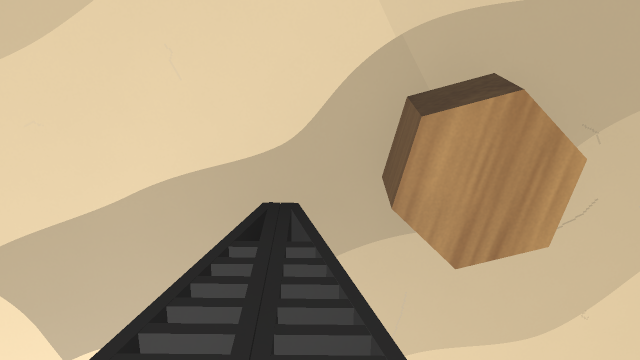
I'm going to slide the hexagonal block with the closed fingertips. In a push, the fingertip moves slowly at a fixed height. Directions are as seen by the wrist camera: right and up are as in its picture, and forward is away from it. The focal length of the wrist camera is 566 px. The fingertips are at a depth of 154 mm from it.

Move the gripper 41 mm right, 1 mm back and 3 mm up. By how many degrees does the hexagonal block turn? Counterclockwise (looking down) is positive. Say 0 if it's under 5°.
17

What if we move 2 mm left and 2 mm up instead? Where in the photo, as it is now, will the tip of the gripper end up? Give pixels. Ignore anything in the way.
(274, 221)
